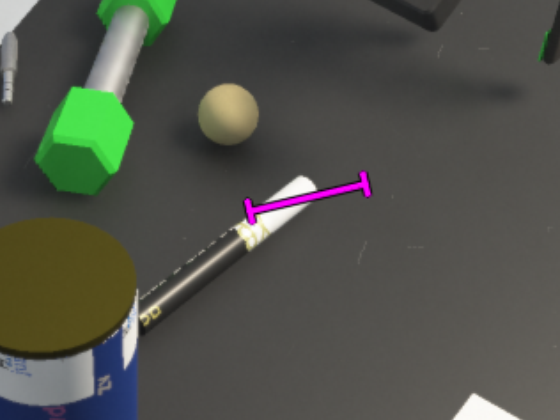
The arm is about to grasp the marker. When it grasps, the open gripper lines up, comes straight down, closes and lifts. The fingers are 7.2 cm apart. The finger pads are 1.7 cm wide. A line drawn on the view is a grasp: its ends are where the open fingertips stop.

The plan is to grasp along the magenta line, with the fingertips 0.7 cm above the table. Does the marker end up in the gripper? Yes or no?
No
